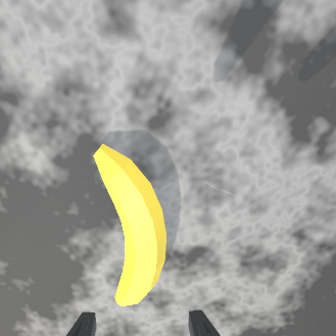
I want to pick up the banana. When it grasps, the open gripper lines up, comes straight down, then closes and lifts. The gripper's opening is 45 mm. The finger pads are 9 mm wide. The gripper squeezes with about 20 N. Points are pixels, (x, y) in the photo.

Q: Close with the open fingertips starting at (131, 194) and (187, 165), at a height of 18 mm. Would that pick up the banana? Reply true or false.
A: false
